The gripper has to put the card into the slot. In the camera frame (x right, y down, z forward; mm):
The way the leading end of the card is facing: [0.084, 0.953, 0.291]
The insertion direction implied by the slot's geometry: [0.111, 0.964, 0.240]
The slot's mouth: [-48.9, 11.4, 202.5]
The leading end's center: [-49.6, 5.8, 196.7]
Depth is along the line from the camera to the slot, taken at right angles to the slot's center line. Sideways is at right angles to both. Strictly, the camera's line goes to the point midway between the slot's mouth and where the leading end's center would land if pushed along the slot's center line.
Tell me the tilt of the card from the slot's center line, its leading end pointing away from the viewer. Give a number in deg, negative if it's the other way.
3

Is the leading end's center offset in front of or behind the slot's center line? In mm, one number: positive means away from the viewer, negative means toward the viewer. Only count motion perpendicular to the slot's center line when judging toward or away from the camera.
-4.2

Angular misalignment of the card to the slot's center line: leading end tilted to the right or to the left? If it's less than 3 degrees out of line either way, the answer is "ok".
ok

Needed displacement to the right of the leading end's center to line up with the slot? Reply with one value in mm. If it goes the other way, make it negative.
1.1
